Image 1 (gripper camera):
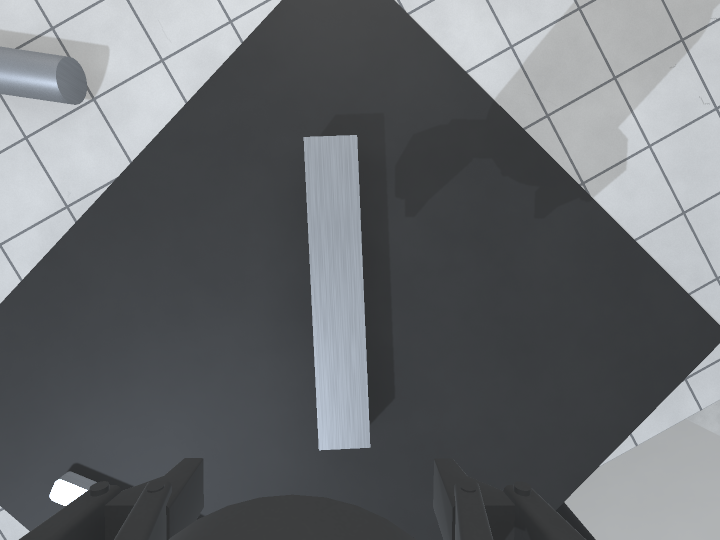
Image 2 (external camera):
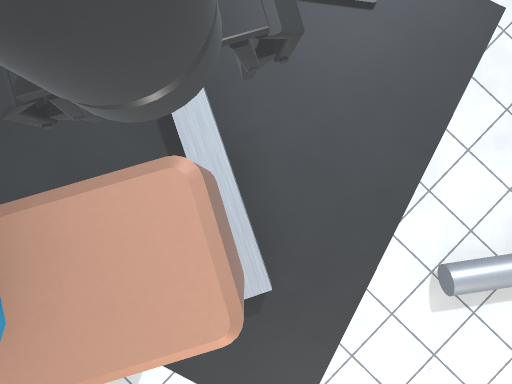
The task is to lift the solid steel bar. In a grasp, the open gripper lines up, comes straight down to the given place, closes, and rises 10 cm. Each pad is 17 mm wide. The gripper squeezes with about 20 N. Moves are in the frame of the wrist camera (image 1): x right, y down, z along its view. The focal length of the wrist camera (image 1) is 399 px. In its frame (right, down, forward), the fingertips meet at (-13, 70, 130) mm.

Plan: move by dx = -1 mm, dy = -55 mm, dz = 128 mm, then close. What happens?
It's held firmly, and lifts cleanly.
